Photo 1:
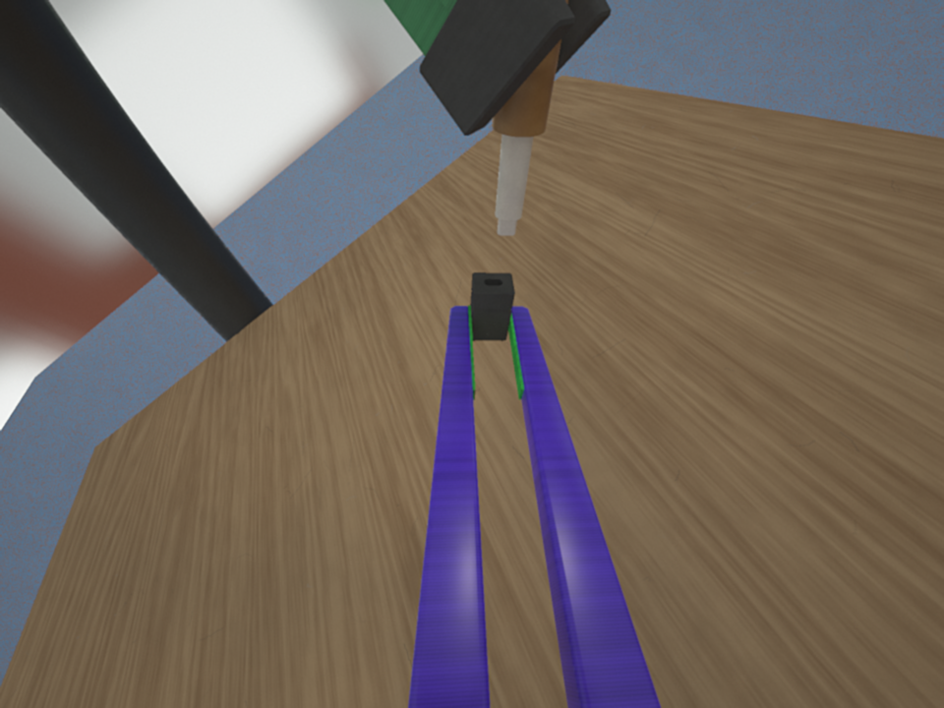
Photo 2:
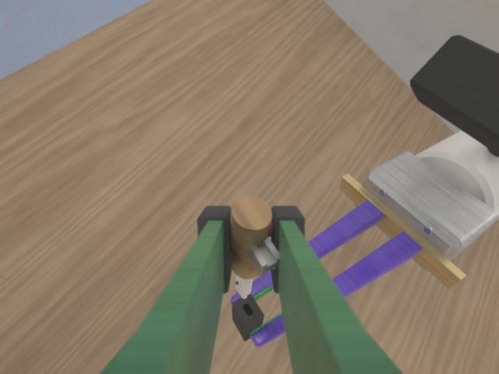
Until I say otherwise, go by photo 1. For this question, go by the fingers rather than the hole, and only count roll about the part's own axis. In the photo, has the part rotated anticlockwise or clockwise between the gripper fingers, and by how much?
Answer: It has rotated 30° anticlockwise between the fingers.
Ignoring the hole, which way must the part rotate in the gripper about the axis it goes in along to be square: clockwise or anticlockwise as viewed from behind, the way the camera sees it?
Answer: clockwise
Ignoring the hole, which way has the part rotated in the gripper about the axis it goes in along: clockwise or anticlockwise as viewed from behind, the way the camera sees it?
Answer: anticlockwise
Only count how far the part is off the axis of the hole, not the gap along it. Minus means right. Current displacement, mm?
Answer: -2.0 mm
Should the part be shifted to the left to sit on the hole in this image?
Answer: Yes
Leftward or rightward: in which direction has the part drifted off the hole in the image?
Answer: Rightward
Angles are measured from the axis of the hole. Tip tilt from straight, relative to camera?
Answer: 2° away from the camera.
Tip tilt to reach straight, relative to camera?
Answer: 2° toward the camera.
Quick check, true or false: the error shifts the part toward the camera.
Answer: False
